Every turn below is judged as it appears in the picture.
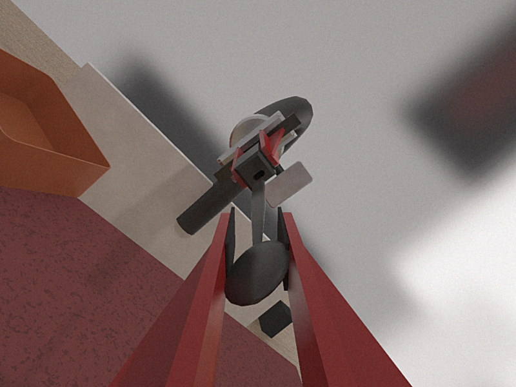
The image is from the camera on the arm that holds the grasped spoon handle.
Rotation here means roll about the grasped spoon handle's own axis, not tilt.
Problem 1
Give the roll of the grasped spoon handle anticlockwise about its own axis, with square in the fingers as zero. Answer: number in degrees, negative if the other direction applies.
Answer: 28
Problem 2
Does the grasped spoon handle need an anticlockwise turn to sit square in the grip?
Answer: No
